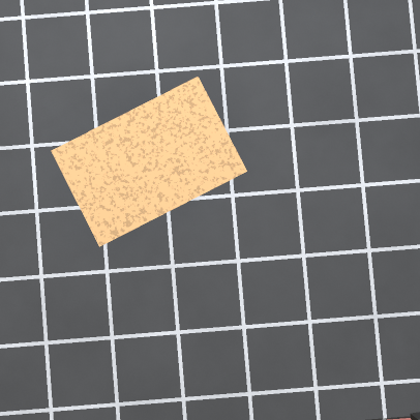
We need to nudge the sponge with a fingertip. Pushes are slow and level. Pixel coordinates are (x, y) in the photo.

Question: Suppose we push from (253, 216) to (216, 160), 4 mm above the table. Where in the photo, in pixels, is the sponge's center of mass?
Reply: (148, 163)

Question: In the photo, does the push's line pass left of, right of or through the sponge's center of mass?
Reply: Right of it

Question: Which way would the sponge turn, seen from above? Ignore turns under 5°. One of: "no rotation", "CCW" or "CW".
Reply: CCW
